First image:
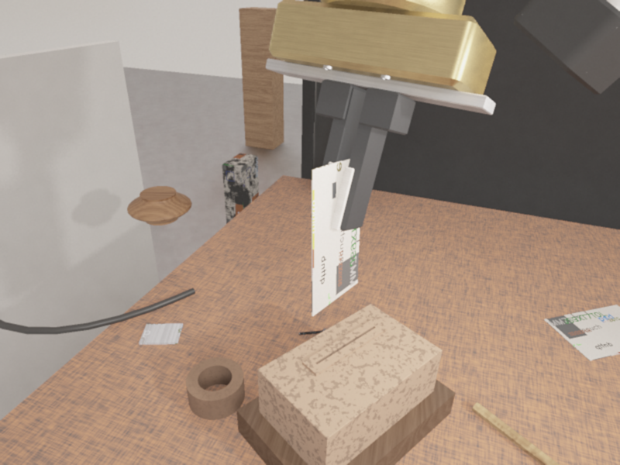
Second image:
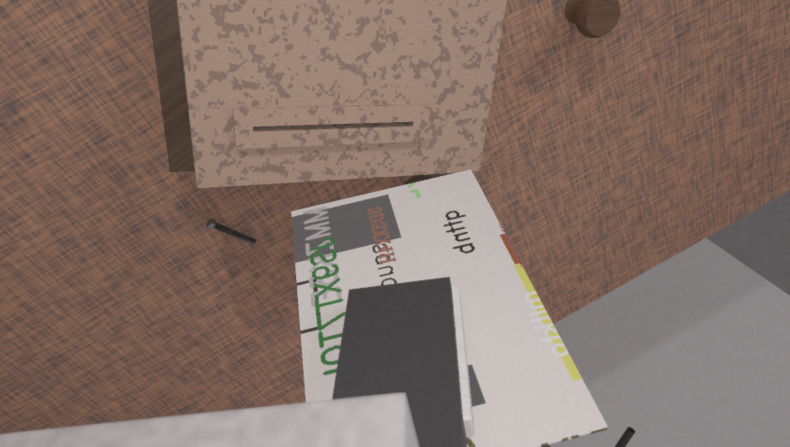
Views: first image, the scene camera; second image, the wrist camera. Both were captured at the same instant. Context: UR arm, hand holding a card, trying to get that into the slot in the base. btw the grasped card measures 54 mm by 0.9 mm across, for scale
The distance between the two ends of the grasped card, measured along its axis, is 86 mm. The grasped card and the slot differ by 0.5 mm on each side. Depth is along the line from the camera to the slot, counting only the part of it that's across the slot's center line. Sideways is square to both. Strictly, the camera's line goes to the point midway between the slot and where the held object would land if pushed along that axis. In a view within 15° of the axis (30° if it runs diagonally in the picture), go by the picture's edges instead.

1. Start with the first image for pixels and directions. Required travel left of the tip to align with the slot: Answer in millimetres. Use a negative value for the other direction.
-9.0
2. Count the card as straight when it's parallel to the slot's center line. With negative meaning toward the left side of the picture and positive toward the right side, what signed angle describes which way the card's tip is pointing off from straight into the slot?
+2.4°
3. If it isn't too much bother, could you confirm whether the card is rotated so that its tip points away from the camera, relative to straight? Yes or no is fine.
No
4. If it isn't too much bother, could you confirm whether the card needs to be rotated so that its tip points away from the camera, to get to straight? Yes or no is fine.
Yes
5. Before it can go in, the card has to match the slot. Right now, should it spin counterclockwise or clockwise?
clockwise
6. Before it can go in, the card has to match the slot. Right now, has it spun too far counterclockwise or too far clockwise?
counterclockwise
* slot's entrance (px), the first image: (347, 344)
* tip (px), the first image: (336, 298)
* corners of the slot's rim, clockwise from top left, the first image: (315, 362), (373, 326), (375, 327), (317, 364)
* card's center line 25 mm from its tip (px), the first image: (336, 261)
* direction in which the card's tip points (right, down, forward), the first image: [0.00, 0.94, 0.33]
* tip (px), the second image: (381, 191)
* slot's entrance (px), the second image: (336, 126)
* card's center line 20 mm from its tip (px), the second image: (394, 233)
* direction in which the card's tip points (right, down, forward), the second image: [-0.19, -0.61, 0.77]
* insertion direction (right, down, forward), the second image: [-0.29, -0.49, 0.82]
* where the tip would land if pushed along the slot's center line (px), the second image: (353, 144)
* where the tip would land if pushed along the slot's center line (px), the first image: (333, 342)
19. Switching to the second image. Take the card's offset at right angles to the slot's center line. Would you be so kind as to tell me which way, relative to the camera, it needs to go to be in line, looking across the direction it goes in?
Toward the camera
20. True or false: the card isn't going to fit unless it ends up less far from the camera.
True
